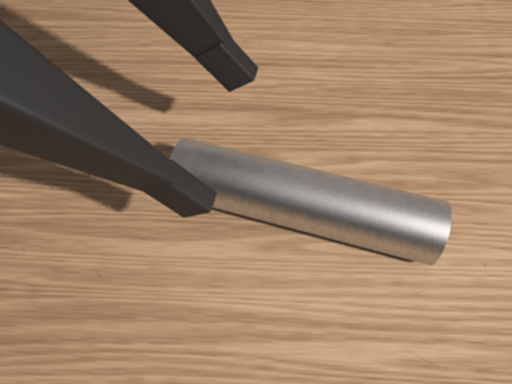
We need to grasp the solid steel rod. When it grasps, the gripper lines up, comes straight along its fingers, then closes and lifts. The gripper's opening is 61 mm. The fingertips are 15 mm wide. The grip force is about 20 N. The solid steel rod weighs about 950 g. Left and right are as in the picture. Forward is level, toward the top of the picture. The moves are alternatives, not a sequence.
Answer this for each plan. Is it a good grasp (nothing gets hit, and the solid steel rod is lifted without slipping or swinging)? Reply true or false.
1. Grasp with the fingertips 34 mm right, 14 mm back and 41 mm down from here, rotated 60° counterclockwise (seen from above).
false
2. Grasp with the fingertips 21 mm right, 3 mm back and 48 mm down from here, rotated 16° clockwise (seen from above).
false
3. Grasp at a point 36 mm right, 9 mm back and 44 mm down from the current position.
true
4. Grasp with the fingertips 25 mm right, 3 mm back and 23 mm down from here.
false
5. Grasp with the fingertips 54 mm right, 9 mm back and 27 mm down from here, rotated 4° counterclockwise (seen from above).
false
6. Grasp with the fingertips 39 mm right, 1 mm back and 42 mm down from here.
true
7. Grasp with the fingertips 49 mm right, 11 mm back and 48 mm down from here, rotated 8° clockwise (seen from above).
true
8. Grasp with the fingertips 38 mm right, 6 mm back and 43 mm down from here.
true
